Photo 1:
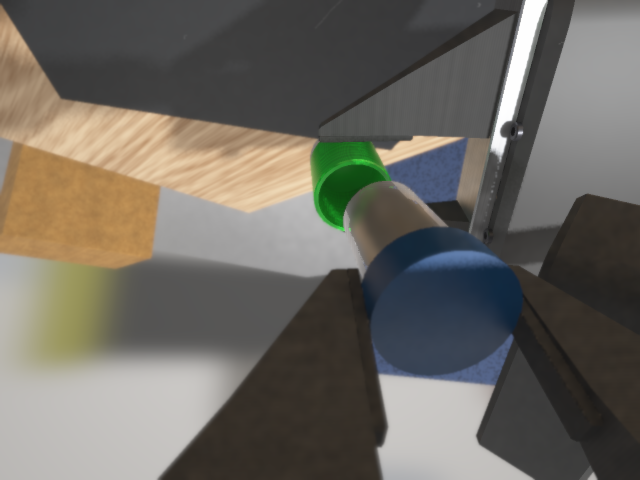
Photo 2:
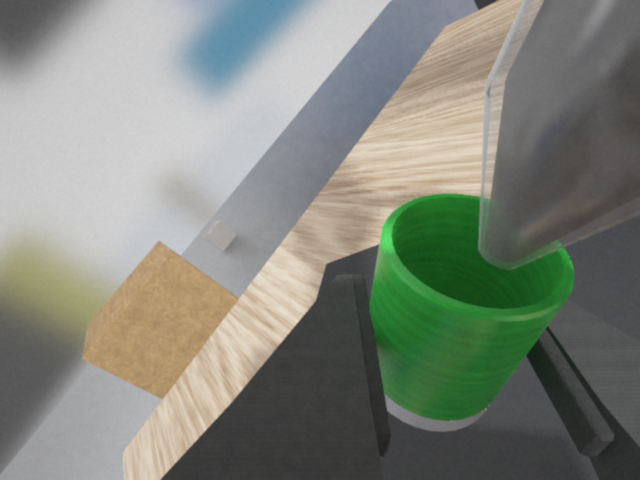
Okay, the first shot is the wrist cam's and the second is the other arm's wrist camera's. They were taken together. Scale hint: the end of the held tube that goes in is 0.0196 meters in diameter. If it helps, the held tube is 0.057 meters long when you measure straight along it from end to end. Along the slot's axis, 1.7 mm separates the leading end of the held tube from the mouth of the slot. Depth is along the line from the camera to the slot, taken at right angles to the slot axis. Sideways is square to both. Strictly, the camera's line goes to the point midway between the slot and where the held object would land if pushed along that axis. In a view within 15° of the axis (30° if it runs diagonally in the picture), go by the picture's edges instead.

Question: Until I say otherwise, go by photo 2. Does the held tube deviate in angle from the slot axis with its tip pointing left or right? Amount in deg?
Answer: Left, 8 deg
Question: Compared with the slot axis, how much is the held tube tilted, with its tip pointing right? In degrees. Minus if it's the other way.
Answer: -8
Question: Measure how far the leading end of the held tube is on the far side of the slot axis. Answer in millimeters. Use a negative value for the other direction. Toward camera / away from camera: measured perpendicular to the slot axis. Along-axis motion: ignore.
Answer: -2.3
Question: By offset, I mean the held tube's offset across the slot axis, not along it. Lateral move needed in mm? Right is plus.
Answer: -3.2 mm
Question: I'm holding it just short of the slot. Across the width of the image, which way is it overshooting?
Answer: To the right.
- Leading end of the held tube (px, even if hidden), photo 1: (367, 195)
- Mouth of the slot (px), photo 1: (353, 198)
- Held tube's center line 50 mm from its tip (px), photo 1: (430, 293)
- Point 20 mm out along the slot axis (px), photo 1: (364, 234)
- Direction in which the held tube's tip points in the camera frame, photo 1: [-0.08, -0.44, 0.89]
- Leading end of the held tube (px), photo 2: (498, 254)
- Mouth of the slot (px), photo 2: (473, 244)
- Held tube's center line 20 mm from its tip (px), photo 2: (616, 88)
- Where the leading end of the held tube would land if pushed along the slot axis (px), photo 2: (494, 264)
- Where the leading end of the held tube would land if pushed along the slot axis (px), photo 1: (366, 193)
